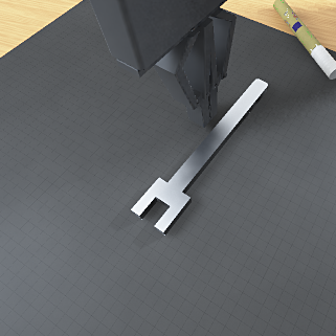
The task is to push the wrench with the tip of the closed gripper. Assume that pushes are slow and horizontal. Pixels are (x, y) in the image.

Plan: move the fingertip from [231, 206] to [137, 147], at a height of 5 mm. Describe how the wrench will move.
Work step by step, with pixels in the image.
In the image, it goes mostly left.
The center of mass is at [207, 150].
The push's line passes below the center of mass.
Pushing left, below the center of mass, turns it clockwise.
Answer: It slides, and turns clockwise by about 40° (seen from above).
